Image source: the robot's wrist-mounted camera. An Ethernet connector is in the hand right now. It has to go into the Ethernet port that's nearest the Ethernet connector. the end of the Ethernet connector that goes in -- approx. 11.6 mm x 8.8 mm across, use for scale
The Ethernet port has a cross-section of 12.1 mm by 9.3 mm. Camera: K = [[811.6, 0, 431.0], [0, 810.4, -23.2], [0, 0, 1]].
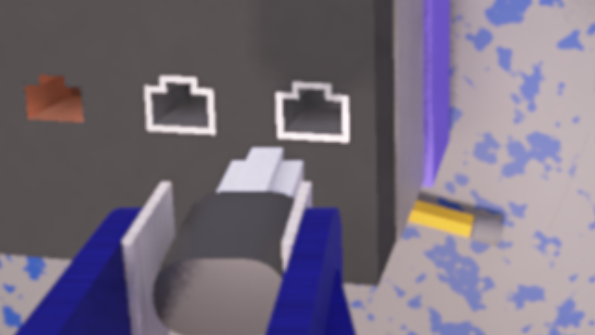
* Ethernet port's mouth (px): (312, 116)
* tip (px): (269, 177)
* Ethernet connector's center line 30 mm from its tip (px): (224, 286)
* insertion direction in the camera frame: [0.16, -0.17, 0.97]
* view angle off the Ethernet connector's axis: 30°
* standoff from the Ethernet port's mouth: 20 mm
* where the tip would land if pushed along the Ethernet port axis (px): (306, 134)
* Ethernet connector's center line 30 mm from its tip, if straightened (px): (189, 270)
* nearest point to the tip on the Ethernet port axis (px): (275, 158)
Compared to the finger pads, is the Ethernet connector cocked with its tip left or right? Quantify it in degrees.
0°
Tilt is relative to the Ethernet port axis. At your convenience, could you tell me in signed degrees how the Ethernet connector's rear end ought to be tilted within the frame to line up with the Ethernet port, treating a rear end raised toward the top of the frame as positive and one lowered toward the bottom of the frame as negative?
+4°
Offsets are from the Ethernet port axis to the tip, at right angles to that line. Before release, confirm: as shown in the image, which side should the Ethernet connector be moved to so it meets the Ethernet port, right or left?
Right
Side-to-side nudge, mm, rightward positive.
1 mm
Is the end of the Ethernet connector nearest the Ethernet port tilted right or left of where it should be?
left
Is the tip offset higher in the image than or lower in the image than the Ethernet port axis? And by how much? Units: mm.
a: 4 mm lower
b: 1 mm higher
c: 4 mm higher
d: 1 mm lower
a
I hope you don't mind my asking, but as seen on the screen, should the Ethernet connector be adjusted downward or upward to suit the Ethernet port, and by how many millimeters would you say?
Upward, 4 mm
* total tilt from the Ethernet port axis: 10°
